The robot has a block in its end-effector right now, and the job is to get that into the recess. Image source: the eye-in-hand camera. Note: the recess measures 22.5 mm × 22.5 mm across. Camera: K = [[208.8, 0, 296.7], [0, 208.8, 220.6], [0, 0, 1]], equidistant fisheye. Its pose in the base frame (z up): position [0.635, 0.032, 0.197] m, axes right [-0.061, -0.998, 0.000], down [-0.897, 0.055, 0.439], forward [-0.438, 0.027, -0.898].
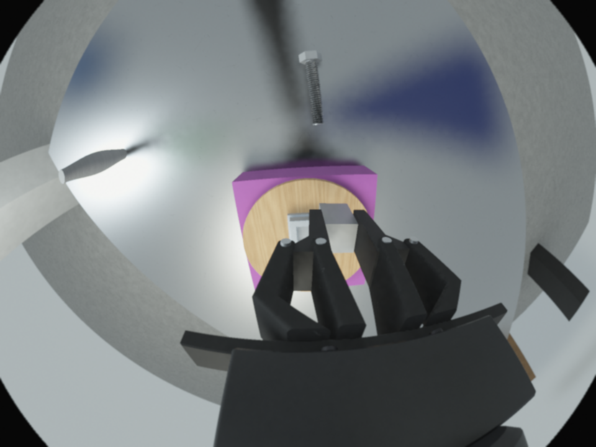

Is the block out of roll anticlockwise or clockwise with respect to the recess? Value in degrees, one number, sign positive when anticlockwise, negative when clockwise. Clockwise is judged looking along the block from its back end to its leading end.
-3
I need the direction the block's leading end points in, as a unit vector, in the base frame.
[0.01, -0.01, -1.00]
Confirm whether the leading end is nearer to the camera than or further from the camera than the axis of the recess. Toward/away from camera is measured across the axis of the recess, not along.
Nearer
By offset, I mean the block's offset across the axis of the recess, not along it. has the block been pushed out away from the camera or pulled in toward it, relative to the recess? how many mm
pulled in toward the camera, 26.7 mm
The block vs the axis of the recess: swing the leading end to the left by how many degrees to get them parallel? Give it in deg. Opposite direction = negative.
1
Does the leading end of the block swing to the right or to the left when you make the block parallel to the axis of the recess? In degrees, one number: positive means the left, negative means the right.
1
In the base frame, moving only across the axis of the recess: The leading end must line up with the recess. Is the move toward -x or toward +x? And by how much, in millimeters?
29.9 mm -x
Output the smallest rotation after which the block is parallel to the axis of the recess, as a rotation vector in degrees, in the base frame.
[1, 1, 0]
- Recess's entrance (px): (310, 238)
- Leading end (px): (332, 216)
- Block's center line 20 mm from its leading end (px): (336, 229)
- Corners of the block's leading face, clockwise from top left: (319, 203), (347, 203), (344, 228), (317, 228)
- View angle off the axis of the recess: 31 deg
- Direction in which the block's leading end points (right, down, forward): [0.01, -0.45, 0.89]
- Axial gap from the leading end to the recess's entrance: 20.3 mm
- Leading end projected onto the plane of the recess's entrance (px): (328, 205)
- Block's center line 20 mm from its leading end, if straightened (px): (336, 229)
